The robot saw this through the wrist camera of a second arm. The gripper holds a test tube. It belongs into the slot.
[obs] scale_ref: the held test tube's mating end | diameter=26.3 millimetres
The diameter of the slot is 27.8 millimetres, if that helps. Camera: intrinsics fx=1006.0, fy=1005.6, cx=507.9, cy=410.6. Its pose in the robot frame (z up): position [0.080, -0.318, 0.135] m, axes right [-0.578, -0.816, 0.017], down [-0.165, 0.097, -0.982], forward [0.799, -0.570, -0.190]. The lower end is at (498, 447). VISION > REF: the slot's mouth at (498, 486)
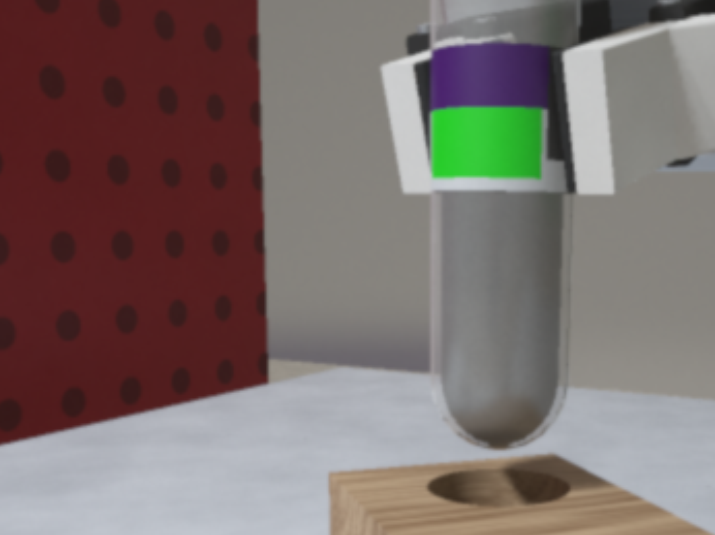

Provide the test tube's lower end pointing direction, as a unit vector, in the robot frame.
[0.00, 0.00, -1.00]

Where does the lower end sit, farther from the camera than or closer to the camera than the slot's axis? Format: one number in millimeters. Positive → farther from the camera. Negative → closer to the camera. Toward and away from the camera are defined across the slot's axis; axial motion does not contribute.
0.0

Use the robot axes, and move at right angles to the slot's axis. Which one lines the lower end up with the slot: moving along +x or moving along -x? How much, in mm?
-x, 0.1 mm

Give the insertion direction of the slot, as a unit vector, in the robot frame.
[0.00, 0.00, -1.00]

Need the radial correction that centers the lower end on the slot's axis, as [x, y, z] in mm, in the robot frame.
[-0.1, -0.1, 0.0]

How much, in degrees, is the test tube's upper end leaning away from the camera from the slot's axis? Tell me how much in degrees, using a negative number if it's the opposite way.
0
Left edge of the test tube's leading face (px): (485, 446)
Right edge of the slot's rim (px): (570, 487)
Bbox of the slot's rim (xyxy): [427, 468, 570, 506]
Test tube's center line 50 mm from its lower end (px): (502, 180)
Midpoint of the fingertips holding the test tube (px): (493, 127)

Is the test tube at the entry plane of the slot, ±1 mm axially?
No
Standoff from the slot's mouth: 7.8 mm
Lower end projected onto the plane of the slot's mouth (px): (498, 486)
